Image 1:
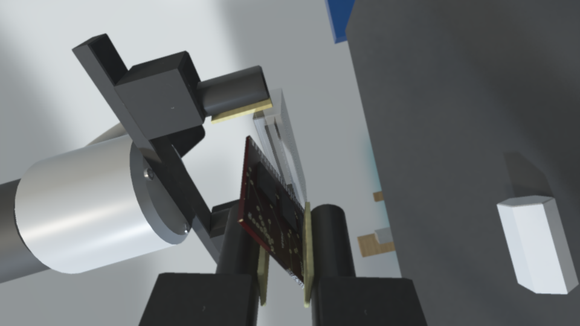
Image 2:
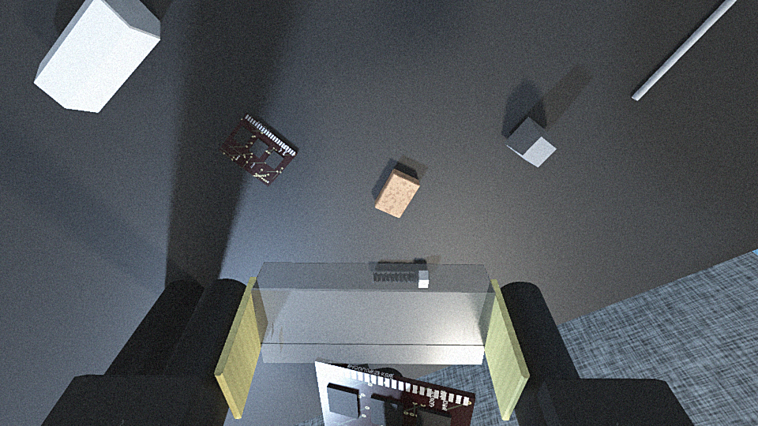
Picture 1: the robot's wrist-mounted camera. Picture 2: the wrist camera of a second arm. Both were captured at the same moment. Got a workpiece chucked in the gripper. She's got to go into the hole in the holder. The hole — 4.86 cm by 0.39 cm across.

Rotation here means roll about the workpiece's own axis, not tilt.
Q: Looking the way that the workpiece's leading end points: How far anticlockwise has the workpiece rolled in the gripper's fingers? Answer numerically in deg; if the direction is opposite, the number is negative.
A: 29.5

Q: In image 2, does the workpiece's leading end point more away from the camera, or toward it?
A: toward

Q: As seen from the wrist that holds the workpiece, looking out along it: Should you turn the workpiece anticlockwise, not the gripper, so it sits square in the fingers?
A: no
